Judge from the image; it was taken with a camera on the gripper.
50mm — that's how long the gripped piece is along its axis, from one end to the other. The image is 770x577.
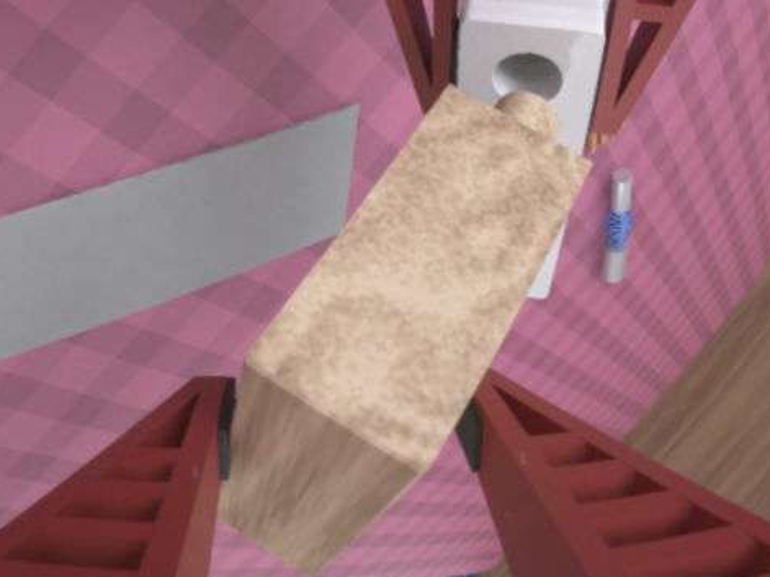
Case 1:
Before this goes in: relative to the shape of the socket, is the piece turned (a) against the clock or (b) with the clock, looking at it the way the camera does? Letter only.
b
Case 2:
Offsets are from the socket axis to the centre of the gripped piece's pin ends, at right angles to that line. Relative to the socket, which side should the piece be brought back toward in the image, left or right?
Right
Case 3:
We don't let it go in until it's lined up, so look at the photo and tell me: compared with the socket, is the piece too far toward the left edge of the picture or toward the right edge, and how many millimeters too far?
Toward the left edge, 4 mm
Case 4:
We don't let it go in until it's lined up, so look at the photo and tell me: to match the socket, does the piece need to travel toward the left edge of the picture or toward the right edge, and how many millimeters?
Toward the right edge, 4 mm
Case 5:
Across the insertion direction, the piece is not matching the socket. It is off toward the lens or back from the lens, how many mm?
Back from the lens, 1 mm.
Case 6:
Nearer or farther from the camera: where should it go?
nearer
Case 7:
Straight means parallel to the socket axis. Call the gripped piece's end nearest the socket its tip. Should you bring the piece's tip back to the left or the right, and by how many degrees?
The left, 18°
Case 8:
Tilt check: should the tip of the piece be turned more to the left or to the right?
left
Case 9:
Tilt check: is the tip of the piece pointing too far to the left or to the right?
right
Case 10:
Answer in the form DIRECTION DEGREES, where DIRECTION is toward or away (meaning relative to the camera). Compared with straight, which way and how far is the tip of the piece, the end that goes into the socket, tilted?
away 2
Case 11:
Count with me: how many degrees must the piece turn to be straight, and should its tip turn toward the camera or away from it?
2 degrees, toward the camera.
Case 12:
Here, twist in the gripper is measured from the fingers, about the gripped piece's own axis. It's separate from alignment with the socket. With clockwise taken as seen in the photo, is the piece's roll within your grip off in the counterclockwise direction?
No
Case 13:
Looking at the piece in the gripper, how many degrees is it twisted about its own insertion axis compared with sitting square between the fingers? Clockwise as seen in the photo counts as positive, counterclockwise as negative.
9°
